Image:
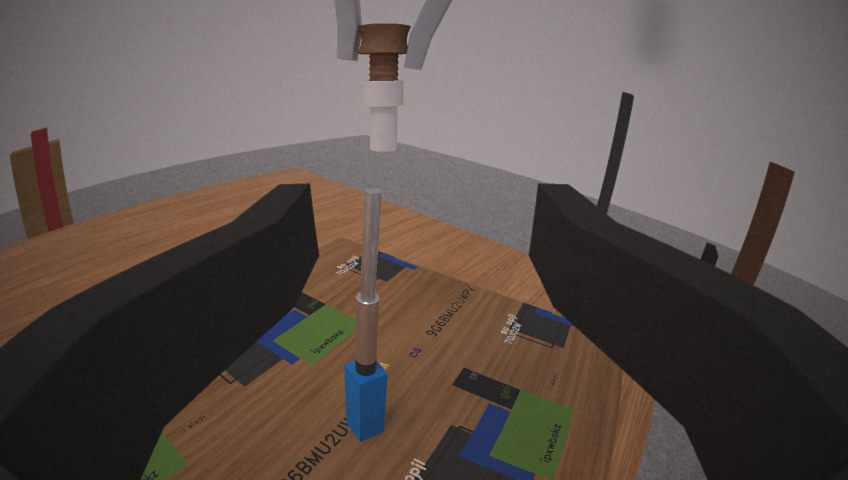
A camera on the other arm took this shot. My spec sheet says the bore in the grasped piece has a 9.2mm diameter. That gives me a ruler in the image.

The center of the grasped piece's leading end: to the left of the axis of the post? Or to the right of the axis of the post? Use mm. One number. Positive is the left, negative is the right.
-3.5

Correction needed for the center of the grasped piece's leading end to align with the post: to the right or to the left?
Left

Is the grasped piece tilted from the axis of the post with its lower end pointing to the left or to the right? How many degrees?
5° right

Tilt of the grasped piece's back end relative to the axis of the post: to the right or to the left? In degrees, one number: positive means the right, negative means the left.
-5
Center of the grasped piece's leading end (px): x=383, y=149
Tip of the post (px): x=373, y=190
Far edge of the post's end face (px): x=373, y=188
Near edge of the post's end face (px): x=373, y=193
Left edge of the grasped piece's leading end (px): x=370, y=149
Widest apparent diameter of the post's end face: 17 px
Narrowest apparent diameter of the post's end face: 5 px
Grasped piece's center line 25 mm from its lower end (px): x=383, y=98
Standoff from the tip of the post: 21.5 mm
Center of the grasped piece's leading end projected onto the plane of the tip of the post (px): x=380, y=191
